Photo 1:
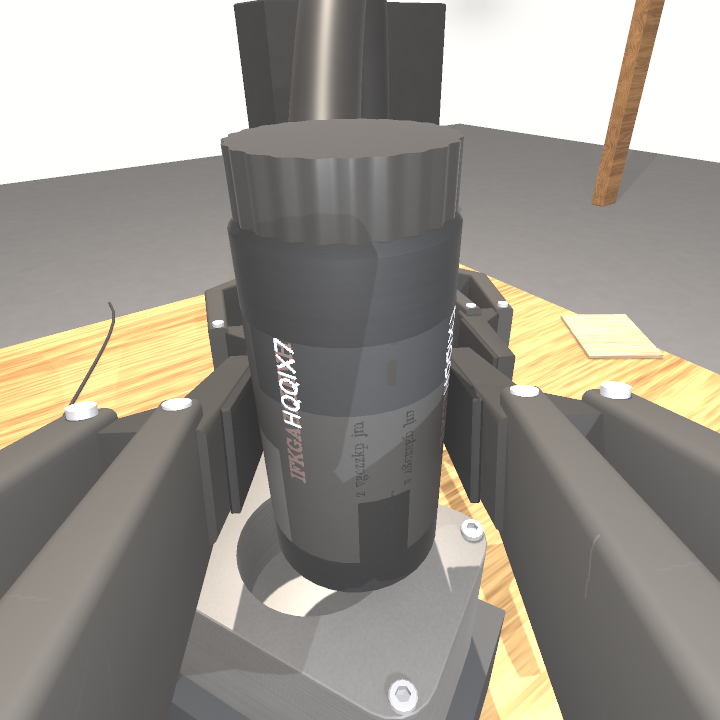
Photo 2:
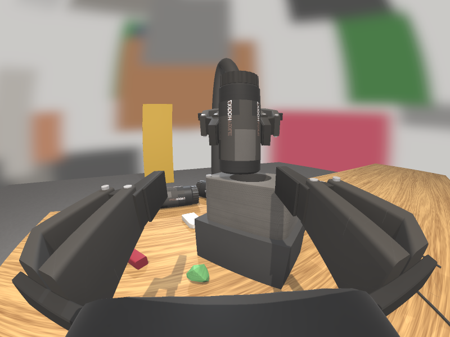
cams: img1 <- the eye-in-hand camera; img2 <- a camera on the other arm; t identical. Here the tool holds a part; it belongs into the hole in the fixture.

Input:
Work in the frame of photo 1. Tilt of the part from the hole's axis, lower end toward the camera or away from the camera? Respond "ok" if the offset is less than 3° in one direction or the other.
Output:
ok

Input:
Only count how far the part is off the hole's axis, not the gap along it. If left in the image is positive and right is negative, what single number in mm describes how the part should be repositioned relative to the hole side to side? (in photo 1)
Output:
+11.2 mm

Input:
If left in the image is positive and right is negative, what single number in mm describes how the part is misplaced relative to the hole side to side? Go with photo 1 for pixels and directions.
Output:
-11.2 mm

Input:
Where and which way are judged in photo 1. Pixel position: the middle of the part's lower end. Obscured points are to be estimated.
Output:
[356, 523]

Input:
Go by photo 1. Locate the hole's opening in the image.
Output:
[316, 540]

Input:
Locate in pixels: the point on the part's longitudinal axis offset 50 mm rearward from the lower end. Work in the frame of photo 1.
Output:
[351, 369]

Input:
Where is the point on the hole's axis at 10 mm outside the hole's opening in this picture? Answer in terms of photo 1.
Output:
[314, 515]

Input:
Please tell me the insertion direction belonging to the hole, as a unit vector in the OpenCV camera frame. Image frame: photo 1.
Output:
[0.02, 0.85, 0.53]

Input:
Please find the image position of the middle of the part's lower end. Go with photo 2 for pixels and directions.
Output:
[239, 170]

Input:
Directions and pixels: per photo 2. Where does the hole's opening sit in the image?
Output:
[250, 177]

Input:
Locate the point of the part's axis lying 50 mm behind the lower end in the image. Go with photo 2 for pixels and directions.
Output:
[239, 121]

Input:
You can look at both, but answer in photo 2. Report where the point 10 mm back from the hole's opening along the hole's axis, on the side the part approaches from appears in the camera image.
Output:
[250, 167]

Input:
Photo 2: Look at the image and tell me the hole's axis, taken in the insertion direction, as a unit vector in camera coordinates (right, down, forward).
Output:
[0.01, 0.99, 0.16]

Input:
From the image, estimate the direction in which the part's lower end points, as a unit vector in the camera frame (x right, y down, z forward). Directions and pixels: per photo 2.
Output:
[0.01, 0.99, 0.16]

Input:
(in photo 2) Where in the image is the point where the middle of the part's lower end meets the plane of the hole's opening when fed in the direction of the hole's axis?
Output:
[239, 176]

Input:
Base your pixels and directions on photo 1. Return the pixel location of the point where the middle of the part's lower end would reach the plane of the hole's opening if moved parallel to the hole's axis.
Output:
[357, 539]

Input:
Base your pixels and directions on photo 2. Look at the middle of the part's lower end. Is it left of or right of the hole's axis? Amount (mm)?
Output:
left, 11.2 mm
